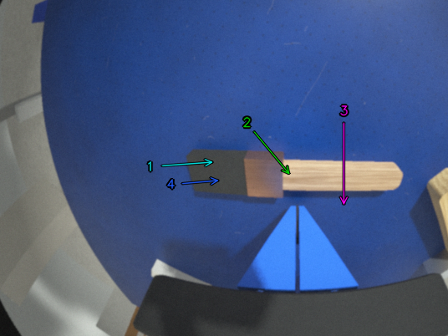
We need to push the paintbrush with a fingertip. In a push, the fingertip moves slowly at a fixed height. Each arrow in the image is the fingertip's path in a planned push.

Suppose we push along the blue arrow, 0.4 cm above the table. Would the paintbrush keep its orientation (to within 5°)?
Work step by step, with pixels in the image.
The push goes from [182, 183] to [217, 180].
In the image, it goes mostly right.
The center of mass is at [284, 174].
The push's line passes through the center of mass.
Pushing right, through the center of mass, slides it with almost no turn.
Answer: Yes
